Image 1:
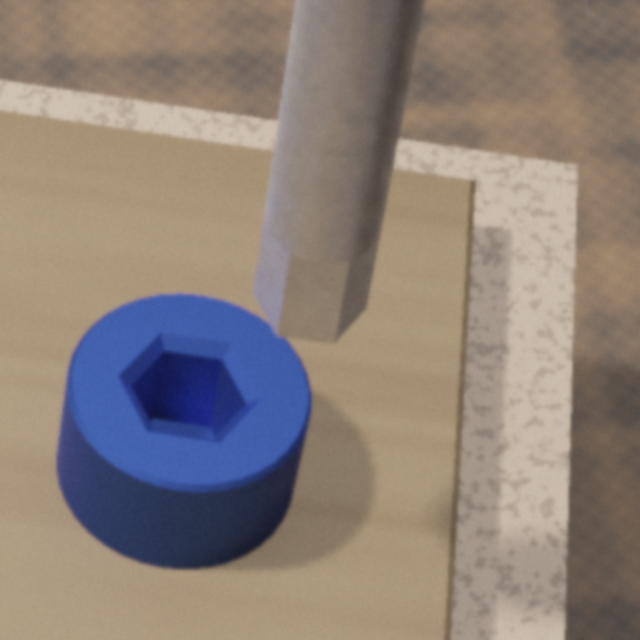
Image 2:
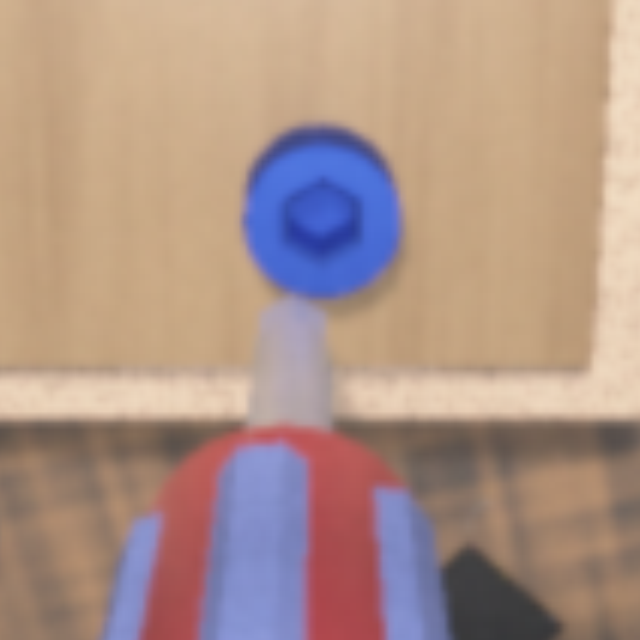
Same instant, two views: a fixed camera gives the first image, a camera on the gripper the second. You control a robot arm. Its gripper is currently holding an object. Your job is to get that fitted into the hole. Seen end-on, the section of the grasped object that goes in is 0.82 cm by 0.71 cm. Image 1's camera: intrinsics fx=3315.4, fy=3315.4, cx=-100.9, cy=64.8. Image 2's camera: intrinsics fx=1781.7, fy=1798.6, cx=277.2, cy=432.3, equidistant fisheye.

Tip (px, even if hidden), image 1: (308, 305)
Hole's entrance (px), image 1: (189, 386)
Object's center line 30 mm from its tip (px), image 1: (356, 24)
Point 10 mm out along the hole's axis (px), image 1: (204, 305)
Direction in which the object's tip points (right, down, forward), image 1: [-0.01, 0.66, 0.75]
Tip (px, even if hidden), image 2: (292, 328)
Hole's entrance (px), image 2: (322, 223)
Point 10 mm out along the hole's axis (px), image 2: (324, 248)
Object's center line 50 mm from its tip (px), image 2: (285, 514)
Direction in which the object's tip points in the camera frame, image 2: [0.02, -0.37, 0.93]
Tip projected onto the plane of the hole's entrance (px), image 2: (291, 281)
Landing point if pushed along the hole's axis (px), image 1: (279, 439)

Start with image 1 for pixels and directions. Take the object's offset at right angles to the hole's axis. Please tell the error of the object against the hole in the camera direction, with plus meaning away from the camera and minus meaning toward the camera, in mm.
-3.2 mm

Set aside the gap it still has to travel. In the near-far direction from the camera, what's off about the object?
It's too near the camera.

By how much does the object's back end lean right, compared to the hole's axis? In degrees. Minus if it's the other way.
-2

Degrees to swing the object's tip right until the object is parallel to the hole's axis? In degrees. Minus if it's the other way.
-2

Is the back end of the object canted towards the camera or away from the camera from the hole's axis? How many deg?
Towards, 1°

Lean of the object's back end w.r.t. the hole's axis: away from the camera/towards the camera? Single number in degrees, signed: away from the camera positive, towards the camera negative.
-1

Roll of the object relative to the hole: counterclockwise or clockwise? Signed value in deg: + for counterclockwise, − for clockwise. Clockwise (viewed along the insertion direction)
0

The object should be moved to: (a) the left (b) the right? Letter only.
a

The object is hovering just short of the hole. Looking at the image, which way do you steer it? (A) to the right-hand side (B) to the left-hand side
B
